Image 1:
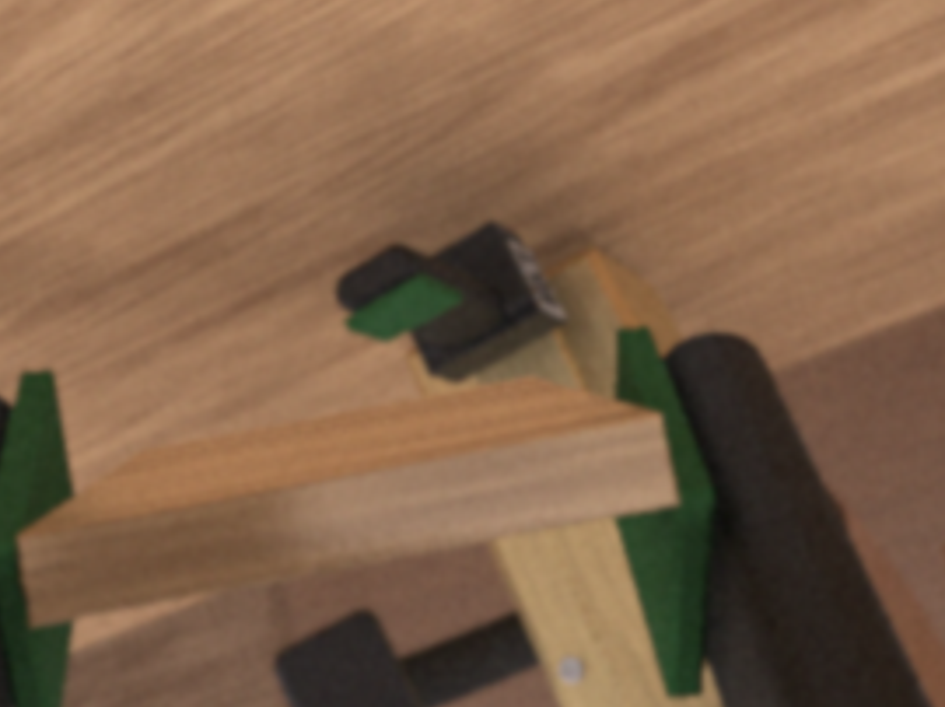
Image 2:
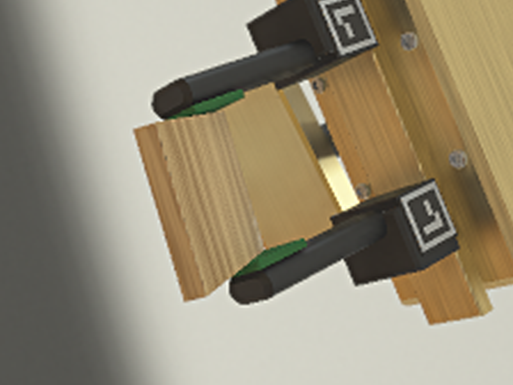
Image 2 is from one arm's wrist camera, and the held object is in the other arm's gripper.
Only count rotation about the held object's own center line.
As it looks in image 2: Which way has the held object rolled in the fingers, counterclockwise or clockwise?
Clockwise
